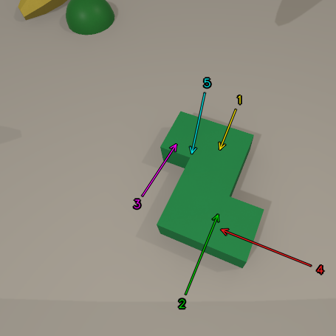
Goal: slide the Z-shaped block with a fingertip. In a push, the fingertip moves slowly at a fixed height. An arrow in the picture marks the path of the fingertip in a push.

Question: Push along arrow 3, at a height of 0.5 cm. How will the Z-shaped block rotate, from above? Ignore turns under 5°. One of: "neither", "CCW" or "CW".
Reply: CW
